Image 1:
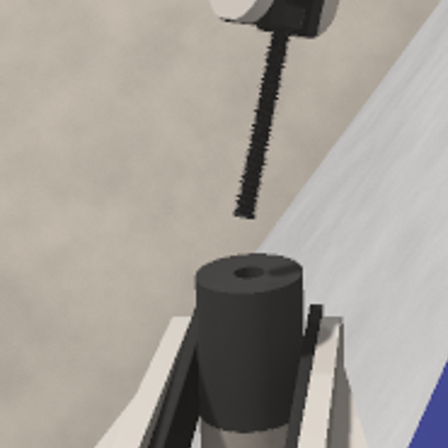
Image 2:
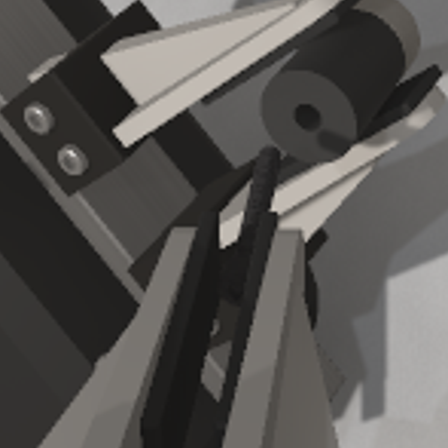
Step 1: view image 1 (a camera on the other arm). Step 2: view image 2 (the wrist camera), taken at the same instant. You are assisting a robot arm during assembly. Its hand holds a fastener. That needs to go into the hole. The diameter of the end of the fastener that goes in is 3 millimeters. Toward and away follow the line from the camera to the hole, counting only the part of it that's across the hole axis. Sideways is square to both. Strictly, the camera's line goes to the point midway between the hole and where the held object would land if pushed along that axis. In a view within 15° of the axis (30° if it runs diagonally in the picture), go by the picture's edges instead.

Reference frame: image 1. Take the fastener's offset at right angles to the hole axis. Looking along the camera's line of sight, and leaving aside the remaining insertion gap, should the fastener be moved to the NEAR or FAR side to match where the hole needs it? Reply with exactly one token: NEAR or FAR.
FAR
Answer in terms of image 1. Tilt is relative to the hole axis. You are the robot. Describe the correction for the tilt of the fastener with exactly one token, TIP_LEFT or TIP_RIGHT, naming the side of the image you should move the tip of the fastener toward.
TIP_RIGHT
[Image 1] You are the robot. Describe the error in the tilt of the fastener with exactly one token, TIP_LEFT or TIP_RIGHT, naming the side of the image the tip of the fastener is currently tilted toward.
TIP_LEFT
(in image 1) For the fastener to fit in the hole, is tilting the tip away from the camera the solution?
Yes
